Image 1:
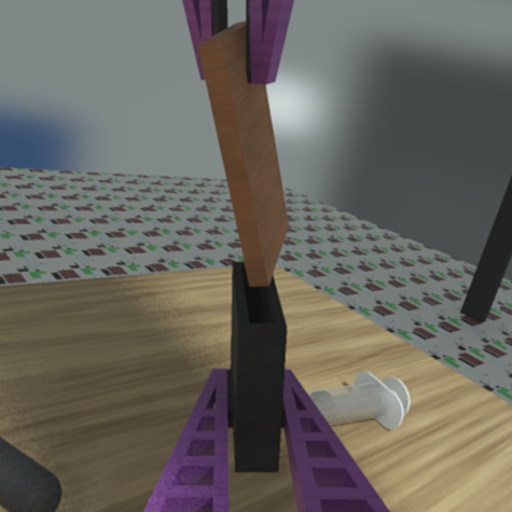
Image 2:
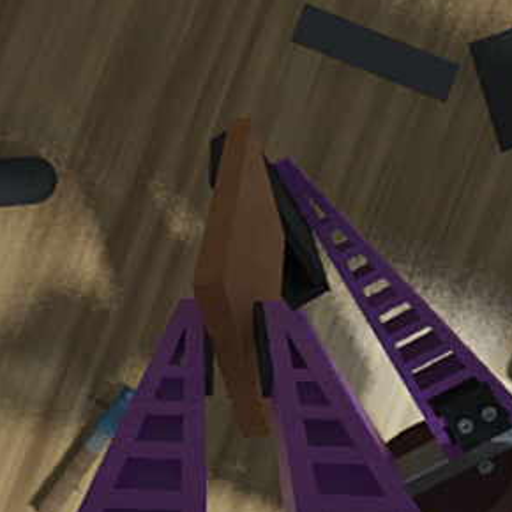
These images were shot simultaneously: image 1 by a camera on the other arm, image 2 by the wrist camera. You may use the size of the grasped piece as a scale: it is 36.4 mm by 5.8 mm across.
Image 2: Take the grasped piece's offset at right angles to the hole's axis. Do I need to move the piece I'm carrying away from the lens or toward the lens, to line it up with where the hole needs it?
I need to move it away from the lens.
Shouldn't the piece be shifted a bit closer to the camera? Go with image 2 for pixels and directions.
No
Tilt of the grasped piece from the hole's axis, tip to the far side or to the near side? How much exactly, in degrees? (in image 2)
11° to the near side
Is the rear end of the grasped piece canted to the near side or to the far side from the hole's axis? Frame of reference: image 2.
far side
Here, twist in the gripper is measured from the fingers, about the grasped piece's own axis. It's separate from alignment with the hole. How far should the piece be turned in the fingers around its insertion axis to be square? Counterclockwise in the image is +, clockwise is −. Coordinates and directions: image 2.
-17°
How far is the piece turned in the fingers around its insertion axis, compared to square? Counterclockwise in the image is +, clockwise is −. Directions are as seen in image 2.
17°
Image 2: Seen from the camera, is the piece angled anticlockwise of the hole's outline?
No
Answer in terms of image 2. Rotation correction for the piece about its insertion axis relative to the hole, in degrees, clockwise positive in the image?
-18
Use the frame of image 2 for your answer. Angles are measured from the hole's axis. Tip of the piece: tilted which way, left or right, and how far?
9° to the right
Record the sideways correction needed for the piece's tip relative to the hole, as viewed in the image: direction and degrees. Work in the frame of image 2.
Left, 9°
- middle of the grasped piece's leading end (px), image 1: (271, 254)
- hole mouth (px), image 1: (256, 289)
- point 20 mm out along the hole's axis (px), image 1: (258, 224)
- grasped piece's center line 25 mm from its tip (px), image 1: (257, 182)
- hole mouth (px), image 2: (270, 237)
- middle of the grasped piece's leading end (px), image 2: (258, 180)
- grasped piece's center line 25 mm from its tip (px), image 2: (250, 233)
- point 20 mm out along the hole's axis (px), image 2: (275, 267)
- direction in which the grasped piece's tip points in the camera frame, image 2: [0.14, -0.38, 0.92]
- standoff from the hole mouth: 4 mm
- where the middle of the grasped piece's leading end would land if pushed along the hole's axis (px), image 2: (257, 175)
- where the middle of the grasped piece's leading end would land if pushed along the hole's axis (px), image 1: (270, 266)
